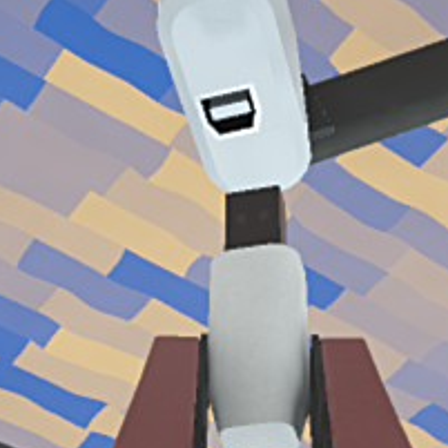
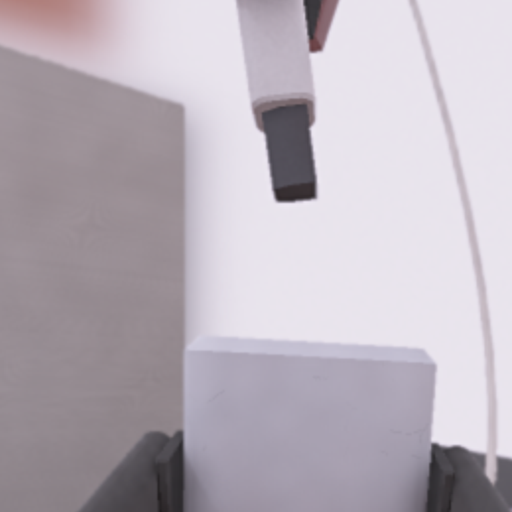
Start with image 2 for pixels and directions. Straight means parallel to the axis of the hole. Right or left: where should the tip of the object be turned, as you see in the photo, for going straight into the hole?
left
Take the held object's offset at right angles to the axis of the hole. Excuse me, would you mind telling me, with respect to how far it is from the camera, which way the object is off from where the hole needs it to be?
Too near the camera
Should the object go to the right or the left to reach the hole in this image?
The right
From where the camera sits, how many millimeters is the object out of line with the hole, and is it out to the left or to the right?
2.0 mm, to the left
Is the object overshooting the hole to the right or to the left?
left
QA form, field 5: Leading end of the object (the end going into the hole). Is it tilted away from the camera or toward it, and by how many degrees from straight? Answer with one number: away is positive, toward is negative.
-4°
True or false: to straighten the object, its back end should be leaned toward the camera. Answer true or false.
true
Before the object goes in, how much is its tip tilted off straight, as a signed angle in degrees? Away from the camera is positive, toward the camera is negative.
-4°
